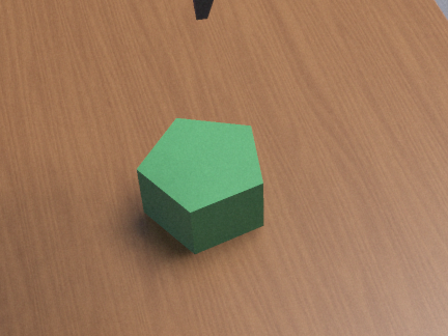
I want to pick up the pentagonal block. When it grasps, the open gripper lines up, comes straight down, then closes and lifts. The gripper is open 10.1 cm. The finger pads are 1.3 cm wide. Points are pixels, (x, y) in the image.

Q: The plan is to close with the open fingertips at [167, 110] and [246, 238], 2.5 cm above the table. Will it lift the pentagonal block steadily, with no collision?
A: Yes
